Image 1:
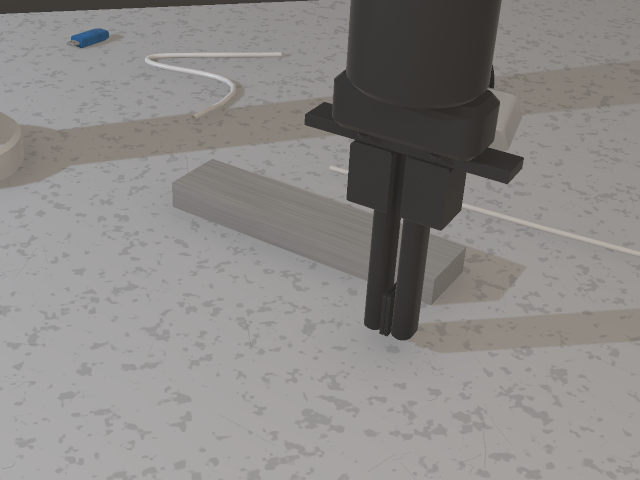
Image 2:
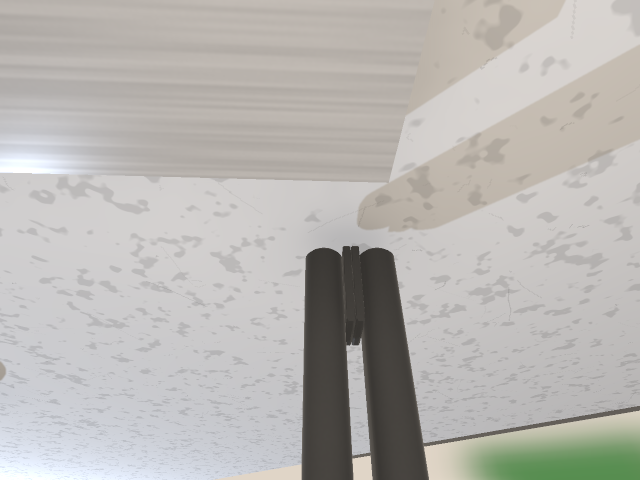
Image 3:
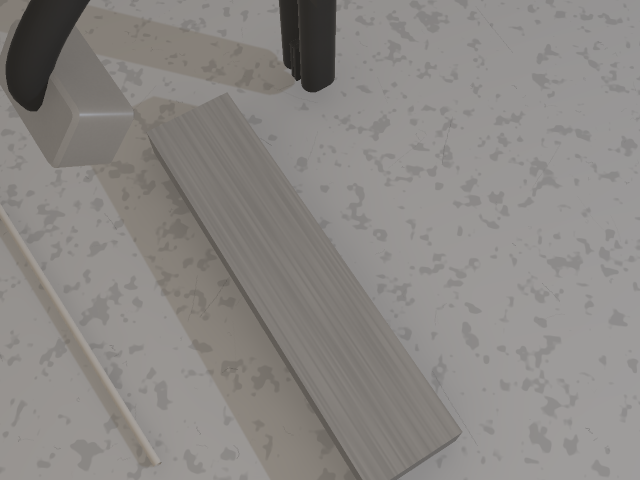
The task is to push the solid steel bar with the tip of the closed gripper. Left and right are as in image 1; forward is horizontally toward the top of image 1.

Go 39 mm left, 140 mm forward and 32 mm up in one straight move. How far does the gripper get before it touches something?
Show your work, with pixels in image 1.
Path of the gripper's tip: (390, 327) to (314, 140)
Height above the table: 8 mm to 40 mm
Nothing is in the way.
Answer: All the way
